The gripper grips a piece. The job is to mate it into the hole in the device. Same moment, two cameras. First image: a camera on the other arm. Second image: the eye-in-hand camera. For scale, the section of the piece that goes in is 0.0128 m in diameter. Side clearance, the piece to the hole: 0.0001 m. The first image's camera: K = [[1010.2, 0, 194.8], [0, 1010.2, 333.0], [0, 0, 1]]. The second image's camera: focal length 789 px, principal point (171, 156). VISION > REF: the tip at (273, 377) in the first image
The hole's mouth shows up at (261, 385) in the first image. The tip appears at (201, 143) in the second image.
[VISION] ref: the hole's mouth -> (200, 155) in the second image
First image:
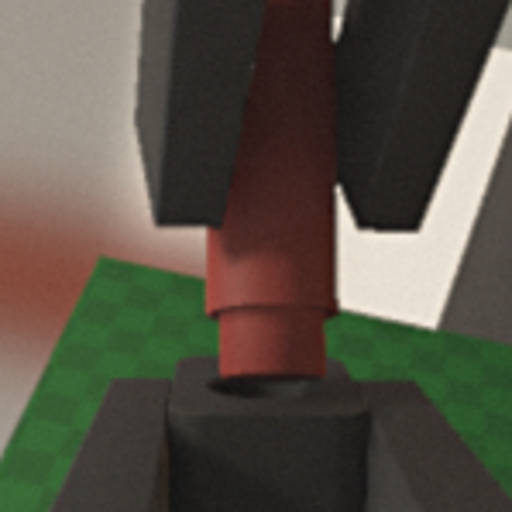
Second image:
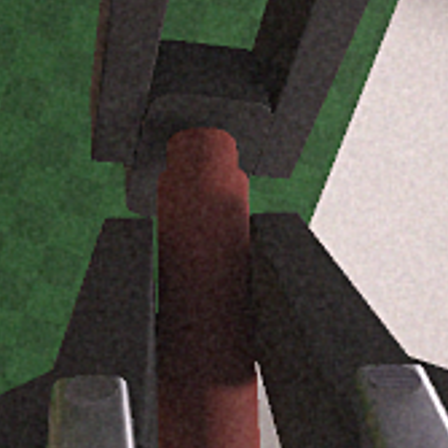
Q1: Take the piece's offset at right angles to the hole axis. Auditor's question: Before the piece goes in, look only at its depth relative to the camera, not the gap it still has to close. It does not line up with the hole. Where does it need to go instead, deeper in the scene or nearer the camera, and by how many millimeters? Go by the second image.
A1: Deeper in the scene, 5.2 mm
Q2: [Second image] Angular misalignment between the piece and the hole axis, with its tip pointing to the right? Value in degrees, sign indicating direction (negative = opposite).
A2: 6
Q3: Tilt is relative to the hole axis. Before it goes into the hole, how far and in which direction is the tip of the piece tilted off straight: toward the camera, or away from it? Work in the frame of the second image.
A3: 18° toward the camera
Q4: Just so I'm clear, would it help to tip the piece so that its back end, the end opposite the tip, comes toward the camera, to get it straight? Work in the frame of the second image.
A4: Yes
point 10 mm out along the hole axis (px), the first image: (262, 307)
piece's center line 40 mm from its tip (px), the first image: (271, 64)
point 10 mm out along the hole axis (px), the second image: (205, 194)
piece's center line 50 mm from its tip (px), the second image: (207, 430)
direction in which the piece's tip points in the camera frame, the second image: [0.00, -0.90, 0.45]
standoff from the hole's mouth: 2.1 mm
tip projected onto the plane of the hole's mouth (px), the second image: (200, 135)
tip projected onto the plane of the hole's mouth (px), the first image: (272, 395)
